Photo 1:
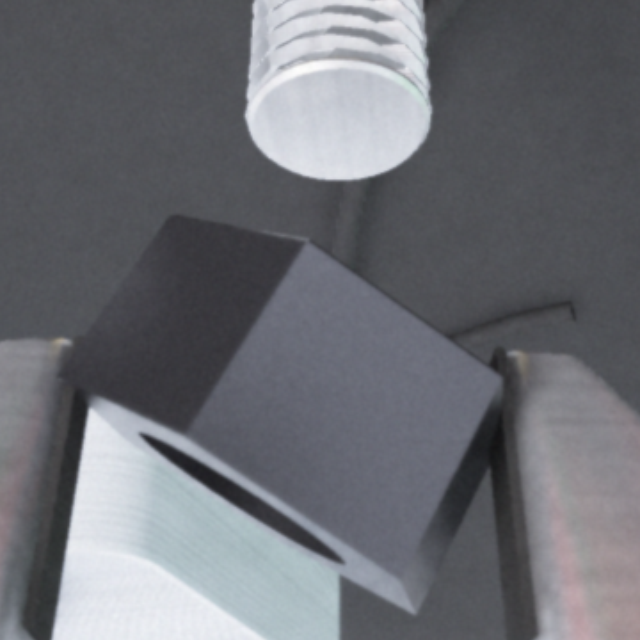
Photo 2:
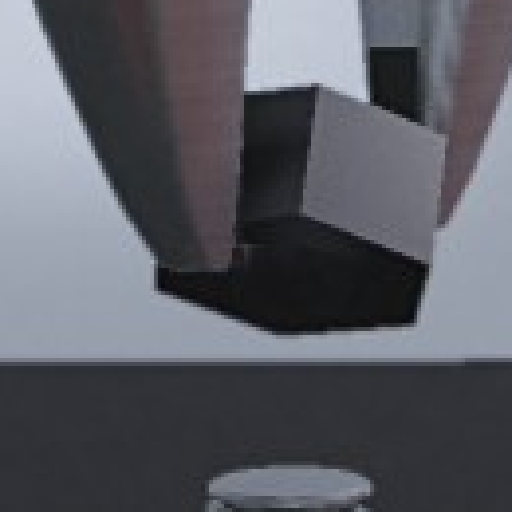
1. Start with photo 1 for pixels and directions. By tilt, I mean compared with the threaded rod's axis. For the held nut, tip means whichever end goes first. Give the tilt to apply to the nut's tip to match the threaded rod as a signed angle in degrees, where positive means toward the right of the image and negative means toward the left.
-30°
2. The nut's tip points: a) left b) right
b
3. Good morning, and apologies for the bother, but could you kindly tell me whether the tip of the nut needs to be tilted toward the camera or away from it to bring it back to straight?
Away
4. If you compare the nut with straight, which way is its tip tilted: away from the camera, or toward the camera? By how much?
Toward the camera, 12 degrees
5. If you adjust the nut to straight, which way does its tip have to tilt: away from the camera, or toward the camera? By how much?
Away from the camera, 12 degrees
